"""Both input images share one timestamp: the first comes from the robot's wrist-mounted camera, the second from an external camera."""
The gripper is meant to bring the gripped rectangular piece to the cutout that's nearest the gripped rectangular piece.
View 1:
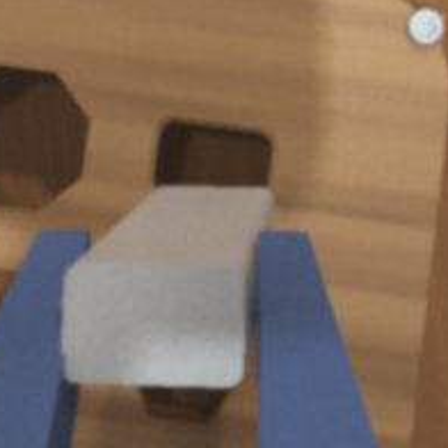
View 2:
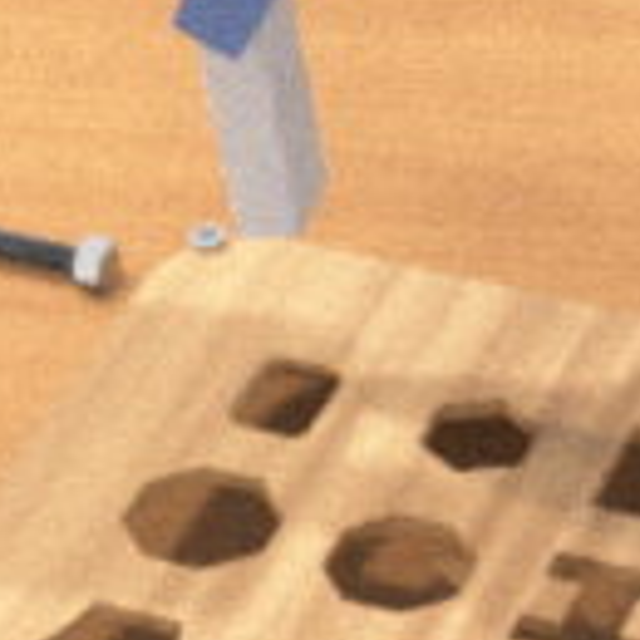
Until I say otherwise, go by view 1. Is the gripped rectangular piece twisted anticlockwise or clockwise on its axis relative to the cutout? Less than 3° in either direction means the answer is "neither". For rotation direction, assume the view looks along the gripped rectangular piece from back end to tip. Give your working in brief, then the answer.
Across its tip, its midline runs from (151, 225) to (273, 227)
Matched to the cutout, that would run from (152, 216) to (273, 235)
So it's rolled about 7° anticlockwise
Answer: anticlockwise
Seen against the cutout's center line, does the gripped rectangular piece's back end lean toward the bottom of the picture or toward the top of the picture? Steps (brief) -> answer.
Tip at (212, 226)
50 mm back along its center line: (156, 317)
If it were straight, that would be at (184, 384)
The difference has a component of 65.6 px toward the top of the picture
At about 11.91 px/mm, that's 65.6 / 11.91 = 5.5 mm
Its back end leans asin(5.5 / 50) = 6° that way, so its tip points toward the bottom of the picture
Answer: up
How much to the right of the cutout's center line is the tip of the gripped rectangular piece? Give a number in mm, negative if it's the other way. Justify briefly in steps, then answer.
Tip at (212, 226), cutout at (212, 167)
Gap along the axis ≈ 32.1 mm
Pushed straight in, it lands at (222, 169)
Its miss has a component of 9.9 px to the right
Scale that way ≈ 6.4 px/mm
Offset = 9.9 / 6.4 = 1.5 mm
Answer: +1.5
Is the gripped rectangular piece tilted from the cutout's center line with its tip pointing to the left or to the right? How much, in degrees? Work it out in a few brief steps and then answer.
Tip at (212, 226)
50 mm back along its center line: (156, 317)
If it were straight, that would be at (184, 384)
The difference has a component of 28.8 px to the left
At about 11.36 px/mm, that's 28.8 / 11.36 = 2.5 mm
Its back end leans asin(2.5 / 50) = 3° that way, so its tip points to the right
Answer: right, 3°
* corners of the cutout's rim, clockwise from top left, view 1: (160, 120), (274, 136), (264, 214), (149, 198)
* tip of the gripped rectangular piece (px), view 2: (283, 204)
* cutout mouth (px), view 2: (288, 392)
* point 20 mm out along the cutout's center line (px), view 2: (282, 280)
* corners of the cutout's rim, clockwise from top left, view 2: (275, 349), (350, 366), (302, 436), (226, 419)
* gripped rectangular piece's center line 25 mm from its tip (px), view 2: (252, 57)
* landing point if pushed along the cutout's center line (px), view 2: (293, 386)
